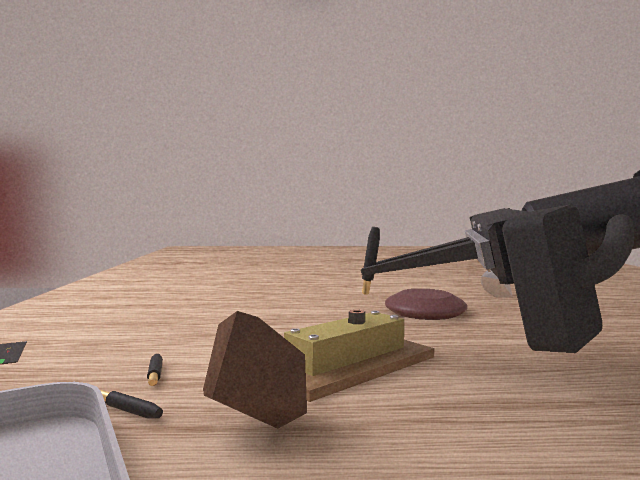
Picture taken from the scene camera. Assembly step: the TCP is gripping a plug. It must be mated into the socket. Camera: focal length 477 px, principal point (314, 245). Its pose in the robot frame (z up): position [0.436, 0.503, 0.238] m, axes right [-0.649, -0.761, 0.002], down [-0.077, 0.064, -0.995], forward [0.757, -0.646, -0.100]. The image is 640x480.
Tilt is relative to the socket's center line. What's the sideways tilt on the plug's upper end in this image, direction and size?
Right, 8°
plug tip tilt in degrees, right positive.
-8
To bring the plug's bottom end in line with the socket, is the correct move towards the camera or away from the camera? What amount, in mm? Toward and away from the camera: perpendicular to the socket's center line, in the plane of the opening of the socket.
Unclear from this view: somewhere between 13.0 mm towards and 1.0 mm away. A closer look or another angle would help.
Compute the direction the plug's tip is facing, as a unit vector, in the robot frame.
[0.11, 0.08, -0.99]
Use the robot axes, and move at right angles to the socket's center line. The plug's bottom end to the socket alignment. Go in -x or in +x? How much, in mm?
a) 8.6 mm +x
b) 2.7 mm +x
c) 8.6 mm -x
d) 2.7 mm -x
b
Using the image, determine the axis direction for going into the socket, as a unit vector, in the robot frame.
[0.00, 0.00, -1.00]
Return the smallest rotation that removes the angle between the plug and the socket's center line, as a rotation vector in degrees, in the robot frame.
[-5, 7, 0]
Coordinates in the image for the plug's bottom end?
(365, 293)
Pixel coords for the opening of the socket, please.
(356, 311)
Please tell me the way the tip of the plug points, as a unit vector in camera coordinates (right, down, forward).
[-0.14, 0.98, 0.13]
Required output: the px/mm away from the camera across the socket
0.3
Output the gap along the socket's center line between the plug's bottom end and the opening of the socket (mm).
12.6 mm
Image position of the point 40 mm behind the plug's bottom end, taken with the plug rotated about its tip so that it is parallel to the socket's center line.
(366, 239)
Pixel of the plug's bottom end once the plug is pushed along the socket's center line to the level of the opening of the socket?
(365, 310)
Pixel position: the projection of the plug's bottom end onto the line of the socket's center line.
(357, 294)
